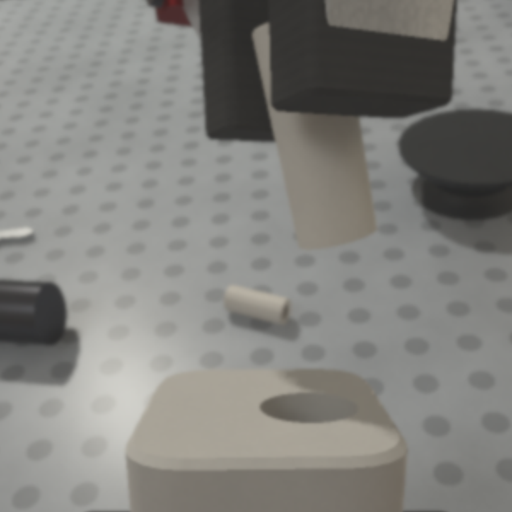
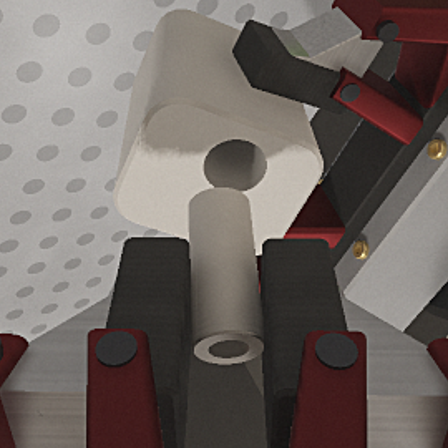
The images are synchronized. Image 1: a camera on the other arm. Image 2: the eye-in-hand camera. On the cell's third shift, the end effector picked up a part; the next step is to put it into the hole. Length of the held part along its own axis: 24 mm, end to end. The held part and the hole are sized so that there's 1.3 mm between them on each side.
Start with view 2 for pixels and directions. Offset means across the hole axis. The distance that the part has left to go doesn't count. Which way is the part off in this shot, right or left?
It's off to the left.
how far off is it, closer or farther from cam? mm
closer, 6.3 mm
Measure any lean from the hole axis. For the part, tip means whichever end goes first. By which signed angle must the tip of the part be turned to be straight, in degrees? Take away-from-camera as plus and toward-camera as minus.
+15°
